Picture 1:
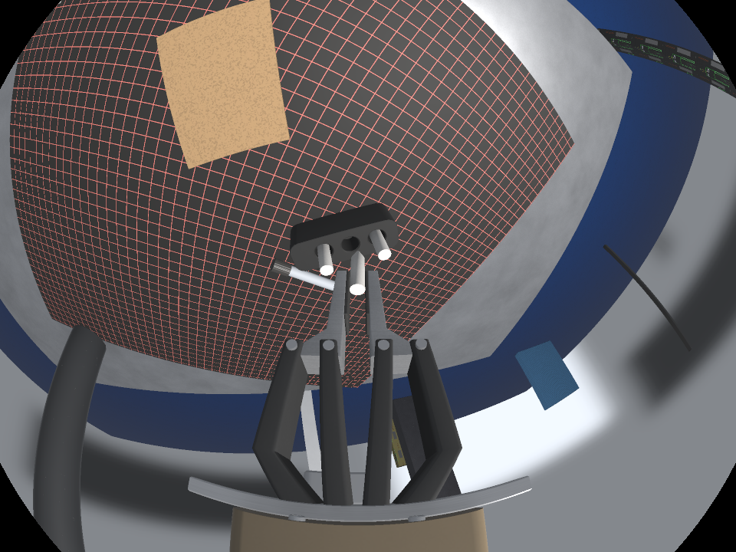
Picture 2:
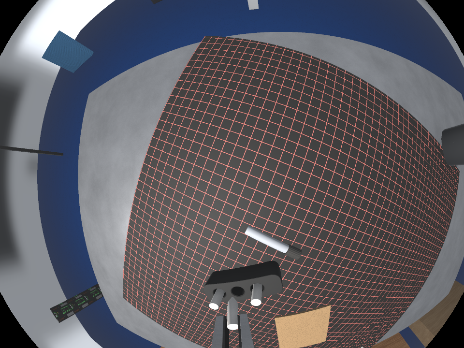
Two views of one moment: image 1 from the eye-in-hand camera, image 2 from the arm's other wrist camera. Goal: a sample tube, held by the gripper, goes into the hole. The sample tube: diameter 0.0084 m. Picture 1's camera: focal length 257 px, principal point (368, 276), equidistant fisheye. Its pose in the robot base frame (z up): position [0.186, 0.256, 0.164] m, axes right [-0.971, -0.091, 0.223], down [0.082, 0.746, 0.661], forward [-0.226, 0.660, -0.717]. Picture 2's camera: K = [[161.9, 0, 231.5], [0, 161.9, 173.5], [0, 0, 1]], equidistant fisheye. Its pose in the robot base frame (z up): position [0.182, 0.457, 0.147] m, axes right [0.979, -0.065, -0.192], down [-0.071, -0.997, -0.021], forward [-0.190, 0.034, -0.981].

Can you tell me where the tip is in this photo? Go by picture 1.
(357, 252)
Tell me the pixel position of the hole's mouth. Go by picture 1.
(350, 244)
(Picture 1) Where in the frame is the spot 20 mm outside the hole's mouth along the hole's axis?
(356, 263)
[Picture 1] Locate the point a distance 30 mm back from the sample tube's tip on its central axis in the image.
(357, 283)
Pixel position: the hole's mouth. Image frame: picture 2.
(237, 291)
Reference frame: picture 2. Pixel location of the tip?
(232, 297)
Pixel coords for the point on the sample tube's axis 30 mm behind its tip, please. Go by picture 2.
(233, 322)
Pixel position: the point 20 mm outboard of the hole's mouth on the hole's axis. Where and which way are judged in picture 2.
(233, 305)
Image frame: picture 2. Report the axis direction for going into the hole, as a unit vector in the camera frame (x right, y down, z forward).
[0.19, 0.02, 0.98]
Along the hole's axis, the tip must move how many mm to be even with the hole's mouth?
9.1 mm
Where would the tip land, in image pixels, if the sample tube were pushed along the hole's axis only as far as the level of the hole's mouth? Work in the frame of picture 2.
(234, 291)
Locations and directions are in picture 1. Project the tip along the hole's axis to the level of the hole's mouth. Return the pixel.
(355, 244)
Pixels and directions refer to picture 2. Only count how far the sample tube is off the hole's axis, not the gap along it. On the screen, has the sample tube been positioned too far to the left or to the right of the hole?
It has been positioned too far to the left.
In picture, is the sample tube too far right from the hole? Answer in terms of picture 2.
No
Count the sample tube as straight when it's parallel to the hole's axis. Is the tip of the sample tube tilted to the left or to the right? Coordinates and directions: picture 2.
The tip is tilted to the left.
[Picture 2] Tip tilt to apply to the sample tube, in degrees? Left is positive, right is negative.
-12°
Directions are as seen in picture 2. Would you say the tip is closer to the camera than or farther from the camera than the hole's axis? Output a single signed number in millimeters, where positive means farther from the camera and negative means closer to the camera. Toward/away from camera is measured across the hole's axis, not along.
1.0
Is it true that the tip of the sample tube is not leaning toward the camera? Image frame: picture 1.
Yes
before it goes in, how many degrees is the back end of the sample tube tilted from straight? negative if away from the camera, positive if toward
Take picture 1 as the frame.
+5°
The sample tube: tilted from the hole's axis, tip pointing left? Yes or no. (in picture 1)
no
